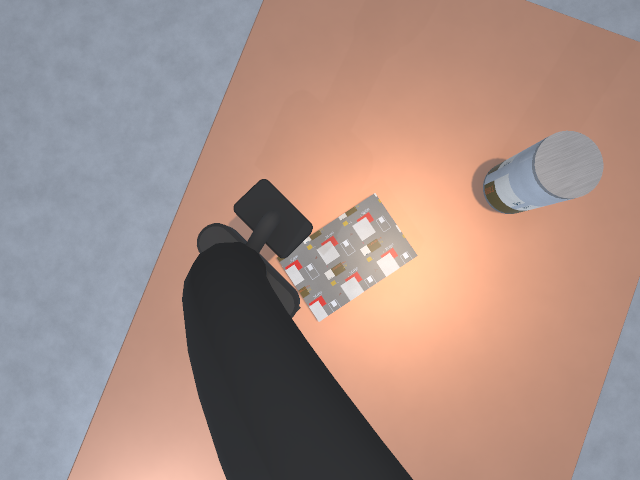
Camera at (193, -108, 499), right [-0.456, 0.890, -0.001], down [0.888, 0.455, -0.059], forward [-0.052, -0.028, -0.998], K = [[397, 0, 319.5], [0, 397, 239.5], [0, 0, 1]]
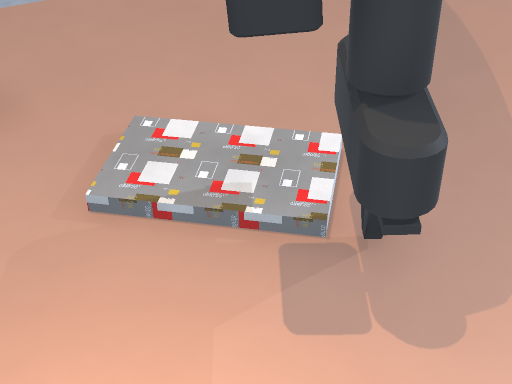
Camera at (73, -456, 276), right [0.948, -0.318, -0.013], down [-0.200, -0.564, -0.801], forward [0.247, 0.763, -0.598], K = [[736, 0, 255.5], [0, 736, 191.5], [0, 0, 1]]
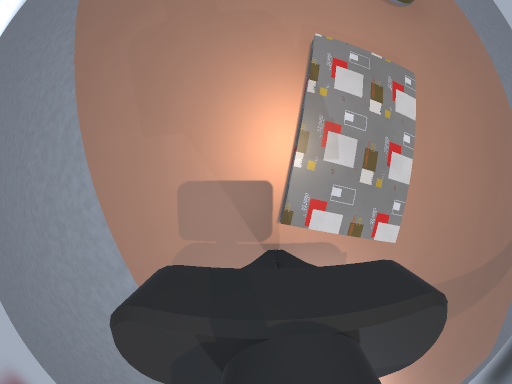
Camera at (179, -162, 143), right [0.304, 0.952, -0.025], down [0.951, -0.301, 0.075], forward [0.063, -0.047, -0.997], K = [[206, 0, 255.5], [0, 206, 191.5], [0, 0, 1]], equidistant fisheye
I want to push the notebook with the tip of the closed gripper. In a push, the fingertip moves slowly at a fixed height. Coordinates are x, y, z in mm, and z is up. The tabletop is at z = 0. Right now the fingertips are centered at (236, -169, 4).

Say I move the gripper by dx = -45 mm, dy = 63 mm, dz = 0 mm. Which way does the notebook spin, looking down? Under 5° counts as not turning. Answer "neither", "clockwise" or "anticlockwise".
neither
